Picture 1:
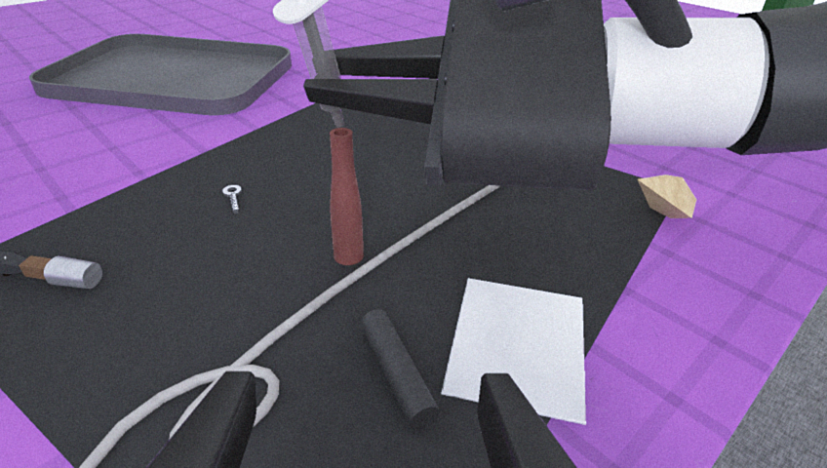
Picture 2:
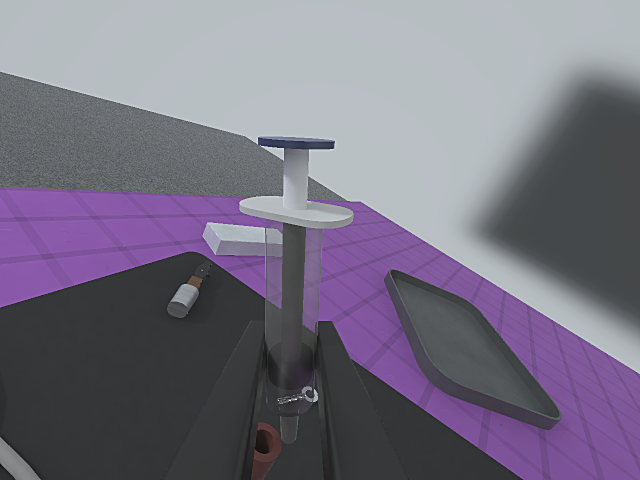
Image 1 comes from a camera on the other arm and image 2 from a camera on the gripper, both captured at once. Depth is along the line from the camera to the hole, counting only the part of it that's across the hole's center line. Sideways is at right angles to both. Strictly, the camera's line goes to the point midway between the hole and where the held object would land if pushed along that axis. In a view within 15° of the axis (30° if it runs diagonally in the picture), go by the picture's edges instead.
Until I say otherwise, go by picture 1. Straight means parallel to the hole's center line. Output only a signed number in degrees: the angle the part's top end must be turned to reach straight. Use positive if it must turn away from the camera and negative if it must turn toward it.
20

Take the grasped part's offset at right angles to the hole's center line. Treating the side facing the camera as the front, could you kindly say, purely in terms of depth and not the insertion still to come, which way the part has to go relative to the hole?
Toward the front

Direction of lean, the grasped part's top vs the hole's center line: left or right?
left

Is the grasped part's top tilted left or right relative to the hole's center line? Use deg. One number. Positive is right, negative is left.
-9

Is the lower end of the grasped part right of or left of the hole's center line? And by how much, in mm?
left, 0.4 mm
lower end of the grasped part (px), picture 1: (339, 124)
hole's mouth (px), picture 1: (341, 132)
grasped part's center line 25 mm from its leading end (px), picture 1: (328, 87)
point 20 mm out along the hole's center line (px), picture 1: (338, 95)
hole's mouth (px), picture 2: (263, 441)
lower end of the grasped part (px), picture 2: (288, 436)
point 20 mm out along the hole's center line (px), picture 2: (290, 394)
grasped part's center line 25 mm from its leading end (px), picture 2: (290, 370)
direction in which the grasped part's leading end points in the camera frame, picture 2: [-0.05, 0.94, 0.33]
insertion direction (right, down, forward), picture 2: [-0.42, 0.84, 0.33]
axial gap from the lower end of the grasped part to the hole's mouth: 1.0 mm
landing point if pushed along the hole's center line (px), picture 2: (287, 439)
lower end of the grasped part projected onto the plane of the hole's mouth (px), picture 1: (339, 125)

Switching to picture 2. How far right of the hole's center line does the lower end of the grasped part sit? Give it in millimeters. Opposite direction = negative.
5.7

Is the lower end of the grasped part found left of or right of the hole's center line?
right
